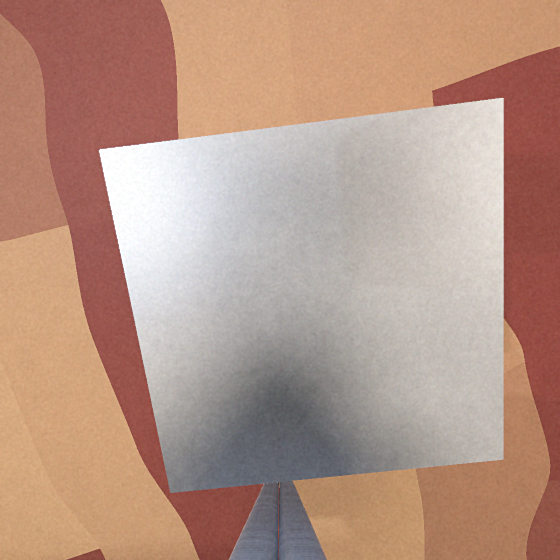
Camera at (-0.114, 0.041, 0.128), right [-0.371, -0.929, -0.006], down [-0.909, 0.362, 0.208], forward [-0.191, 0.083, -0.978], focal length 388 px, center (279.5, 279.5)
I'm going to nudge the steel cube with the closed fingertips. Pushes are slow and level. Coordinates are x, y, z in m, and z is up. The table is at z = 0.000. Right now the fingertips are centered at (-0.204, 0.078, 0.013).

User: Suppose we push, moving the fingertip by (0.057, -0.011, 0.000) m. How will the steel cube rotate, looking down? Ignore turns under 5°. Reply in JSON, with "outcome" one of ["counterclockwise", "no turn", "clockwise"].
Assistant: {"outcome": "clockwise"}

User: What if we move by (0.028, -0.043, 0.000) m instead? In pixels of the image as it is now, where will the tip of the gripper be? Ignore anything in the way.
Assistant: (372, 372)

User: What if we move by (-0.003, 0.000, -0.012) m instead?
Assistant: (282, 468)

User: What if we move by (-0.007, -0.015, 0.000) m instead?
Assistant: (327, 488)
